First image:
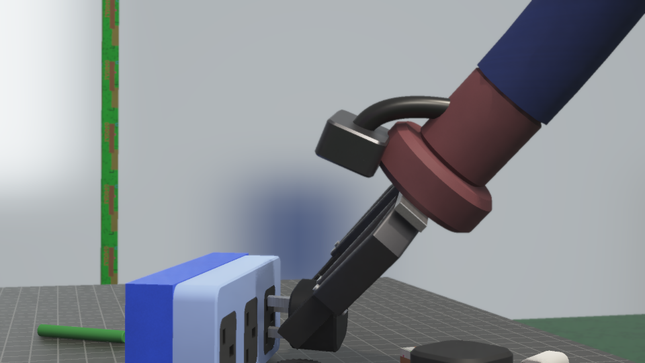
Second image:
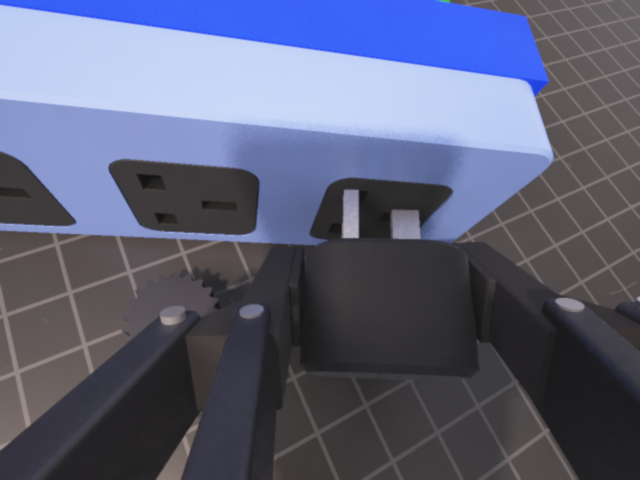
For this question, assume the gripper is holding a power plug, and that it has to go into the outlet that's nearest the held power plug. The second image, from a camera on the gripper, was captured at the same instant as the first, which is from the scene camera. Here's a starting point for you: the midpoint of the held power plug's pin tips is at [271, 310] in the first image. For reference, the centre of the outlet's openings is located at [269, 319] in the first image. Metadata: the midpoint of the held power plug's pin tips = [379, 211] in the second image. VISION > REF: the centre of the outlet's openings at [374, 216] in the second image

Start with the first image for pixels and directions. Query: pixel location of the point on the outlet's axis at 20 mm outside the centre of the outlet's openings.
[299, 320]
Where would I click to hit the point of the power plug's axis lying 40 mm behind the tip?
[329, 315]
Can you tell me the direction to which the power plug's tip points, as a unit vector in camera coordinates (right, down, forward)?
[-0.98, -0.05, 0.21]
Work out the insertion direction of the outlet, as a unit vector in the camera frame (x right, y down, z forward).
[-0.99, -0.01, 0.15]
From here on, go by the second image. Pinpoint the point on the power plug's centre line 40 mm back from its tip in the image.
[382, 343]
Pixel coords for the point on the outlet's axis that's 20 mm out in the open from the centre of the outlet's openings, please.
[379, 274]
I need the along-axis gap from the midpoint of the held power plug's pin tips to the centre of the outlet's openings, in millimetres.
1.2 mm
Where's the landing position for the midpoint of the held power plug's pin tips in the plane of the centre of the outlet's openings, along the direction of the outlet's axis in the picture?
[379, 207]
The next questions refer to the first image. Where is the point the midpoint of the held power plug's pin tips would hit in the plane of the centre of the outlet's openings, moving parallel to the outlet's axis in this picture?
[269, 310]
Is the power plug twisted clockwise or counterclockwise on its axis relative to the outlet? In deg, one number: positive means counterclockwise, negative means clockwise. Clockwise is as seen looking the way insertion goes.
13
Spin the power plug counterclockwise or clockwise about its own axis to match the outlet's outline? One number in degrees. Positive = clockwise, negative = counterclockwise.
13
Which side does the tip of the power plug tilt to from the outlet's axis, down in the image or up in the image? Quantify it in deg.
Up, 3°
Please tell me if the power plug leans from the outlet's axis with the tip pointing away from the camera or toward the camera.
Away
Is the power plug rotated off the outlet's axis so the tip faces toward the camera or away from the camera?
Away
